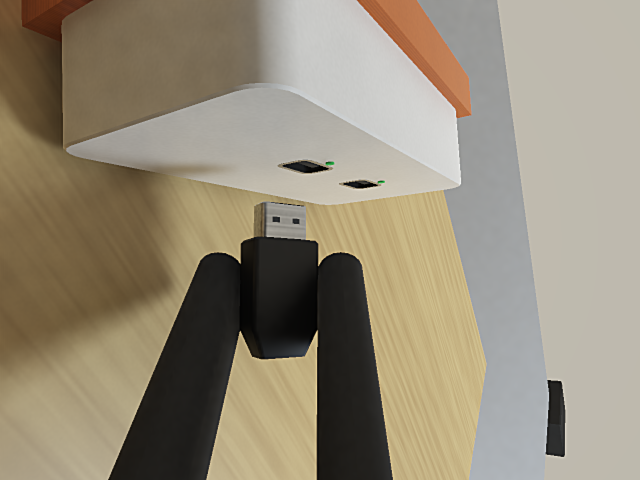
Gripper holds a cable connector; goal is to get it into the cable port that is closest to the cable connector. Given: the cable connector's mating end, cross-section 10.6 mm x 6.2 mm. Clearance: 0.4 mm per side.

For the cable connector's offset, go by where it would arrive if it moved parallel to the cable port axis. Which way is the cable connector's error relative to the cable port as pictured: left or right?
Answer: Left
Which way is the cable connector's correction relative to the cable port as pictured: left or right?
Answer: Right
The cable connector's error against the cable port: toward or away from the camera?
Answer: Toward
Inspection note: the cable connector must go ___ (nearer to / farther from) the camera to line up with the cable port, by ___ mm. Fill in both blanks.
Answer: Farther from, 3.7 mm
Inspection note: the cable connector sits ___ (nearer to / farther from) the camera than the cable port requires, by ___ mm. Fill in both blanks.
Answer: Nearer to, 3.7 mm
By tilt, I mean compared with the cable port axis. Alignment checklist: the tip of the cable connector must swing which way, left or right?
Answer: left
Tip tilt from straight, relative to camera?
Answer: 3° away from the camera.
